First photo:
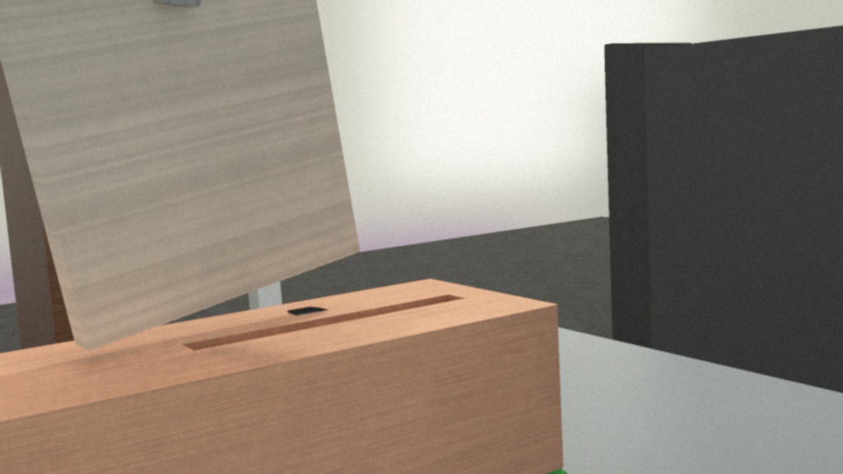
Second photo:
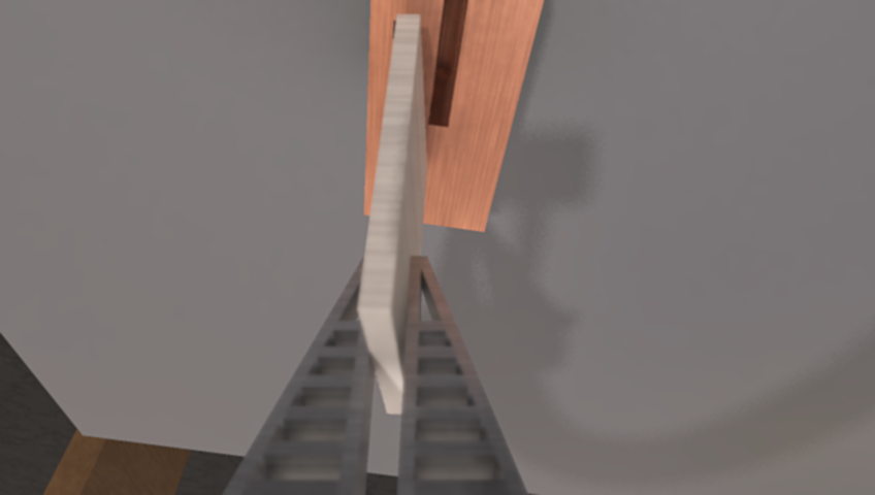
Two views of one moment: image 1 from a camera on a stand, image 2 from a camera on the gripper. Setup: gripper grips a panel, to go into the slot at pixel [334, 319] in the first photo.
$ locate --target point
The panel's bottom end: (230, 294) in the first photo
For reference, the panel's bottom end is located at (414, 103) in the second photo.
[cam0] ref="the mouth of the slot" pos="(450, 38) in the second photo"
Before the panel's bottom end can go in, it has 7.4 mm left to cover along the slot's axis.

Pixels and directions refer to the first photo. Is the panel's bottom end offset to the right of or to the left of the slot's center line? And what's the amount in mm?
left, 21.2 mm
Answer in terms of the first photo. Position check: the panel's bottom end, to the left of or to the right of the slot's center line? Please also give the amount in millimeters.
left, 21.2 mm
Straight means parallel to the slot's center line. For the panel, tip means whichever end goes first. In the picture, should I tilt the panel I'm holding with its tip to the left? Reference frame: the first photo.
Yes
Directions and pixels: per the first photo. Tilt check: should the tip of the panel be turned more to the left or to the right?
left
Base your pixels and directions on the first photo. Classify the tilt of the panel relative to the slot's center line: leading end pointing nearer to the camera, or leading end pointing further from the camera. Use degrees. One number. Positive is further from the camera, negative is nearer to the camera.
+7
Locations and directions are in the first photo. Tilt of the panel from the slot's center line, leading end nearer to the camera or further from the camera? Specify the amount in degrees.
further, 7 degrees
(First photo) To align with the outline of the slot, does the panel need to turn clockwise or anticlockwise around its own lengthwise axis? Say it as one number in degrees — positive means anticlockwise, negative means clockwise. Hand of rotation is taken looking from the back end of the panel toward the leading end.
-7
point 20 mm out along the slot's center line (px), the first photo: (328, 226)
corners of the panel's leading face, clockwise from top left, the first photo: (75, 345), (343, 248), (360, 251), (88, 352)
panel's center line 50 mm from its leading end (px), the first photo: (179, 53)
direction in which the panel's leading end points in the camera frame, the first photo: [0.15, 0.96, 0.26]
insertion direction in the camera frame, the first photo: [0.06, 0.99, 0.13]
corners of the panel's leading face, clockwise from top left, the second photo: (397, 13), (420, 14), (427, 169), (409, 169)
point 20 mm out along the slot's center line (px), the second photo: (445, 75)
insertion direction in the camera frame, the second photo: [0.09, -0.74, 0.66]
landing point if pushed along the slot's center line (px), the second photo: (416, 89)
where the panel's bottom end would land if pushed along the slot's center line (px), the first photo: (233, 329)
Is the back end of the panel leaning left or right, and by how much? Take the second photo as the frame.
Right, 4°
